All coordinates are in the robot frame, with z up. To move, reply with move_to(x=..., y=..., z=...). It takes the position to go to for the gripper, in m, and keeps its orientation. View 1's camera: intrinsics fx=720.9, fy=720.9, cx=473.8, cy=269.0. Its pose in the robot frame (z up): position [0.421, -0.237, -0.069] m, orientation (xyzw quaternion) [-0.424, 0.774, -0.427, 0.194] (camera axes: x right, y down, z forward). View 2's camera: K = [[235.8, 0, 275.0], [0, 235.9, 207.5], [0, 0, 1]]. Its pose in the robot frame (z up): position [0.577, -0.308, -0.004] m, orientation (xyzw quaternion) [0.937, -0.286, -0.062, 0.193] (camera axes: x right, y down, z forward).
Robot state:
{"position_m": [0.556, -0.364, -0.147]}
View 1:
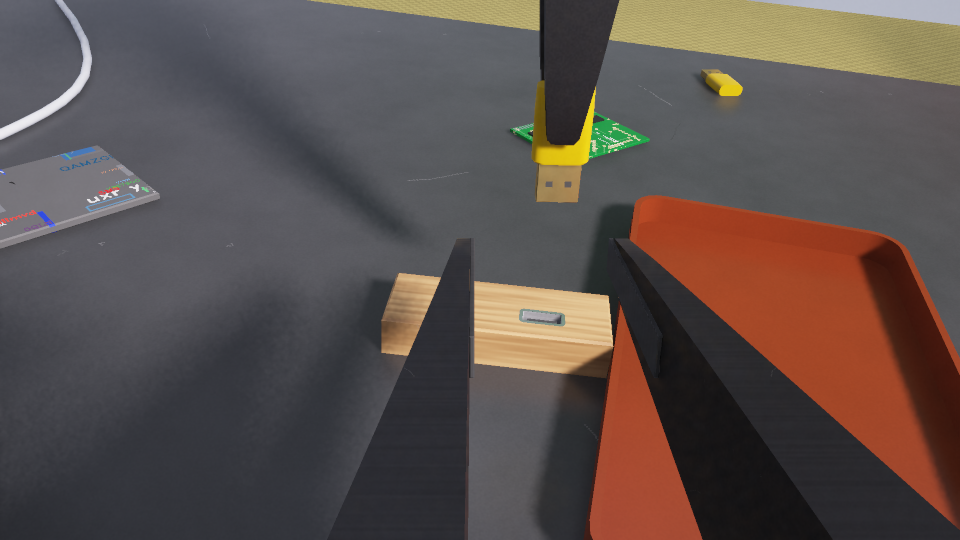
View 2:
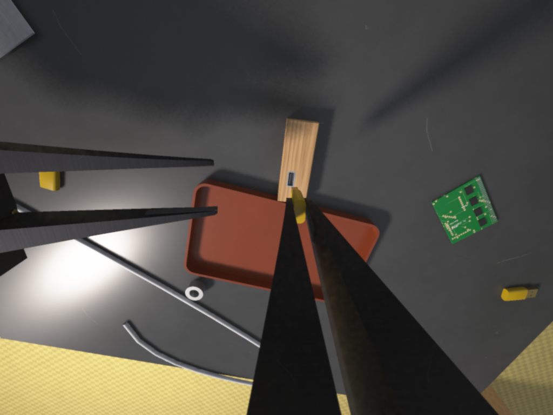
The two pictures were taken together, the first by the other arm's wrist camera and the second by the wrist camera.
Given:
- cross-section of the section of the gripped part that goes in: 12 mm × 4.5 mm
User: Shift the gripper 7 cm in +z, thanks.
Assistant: move_to(x=0.556, y=-0.364, z=-0.077)
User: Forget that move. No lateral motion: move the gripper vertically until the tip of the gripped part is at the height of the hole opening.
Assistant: move_to(x=0.556, y=-0.364, z=-0.190)
